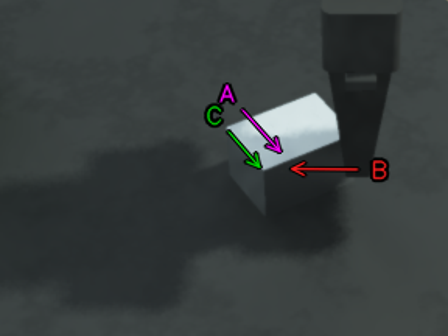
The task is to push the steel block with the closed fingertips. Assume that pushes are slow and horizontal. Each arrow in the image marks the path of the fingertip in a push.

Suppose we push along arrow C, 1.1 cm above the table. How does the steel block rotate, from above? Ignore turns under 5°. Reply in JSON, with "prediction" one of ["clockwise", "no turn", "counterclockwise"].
{"prediction": "counterclockwise"}
